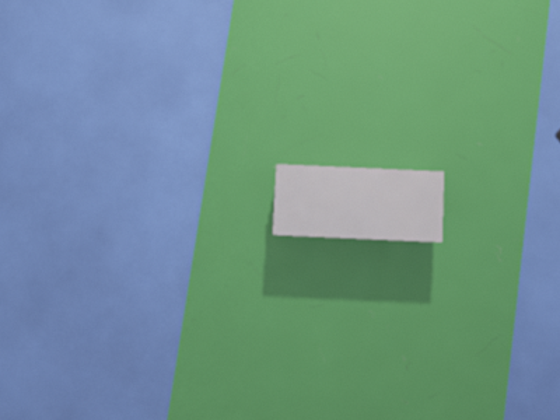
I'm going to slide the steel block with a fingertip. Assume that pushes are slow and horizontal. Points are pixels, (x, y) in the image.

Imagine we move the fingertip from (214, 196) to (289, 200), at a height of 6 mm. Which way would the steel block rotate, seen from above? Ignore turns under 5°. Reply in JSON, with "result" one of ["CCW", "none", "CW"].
{"result": "none"}

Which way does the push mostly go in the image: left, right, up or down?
right
